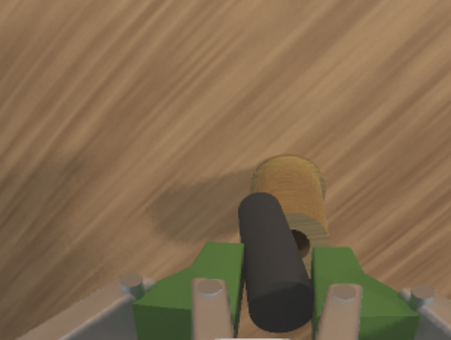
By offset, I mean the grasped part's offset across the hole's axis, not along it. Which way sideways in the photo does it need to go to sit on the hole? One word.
right
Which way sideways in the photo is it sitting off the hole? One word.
left
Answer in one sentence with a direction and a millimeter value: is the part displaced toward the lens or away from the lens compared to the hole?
It is displaced 31.3 mm toward the lens.
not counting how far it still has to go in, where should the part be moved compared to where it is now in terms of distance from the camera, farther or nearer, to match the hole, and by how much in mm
farther, 31.3 mm
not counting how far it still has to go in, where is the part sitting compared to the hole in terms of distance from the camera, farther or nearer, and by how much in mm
nearer, 31.3 mm
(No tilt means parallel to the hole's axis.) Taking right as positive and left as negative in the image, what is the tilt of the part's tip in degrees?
-8.4°
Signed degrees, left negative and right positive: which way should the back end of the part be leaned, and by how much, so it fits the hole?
-8.4°
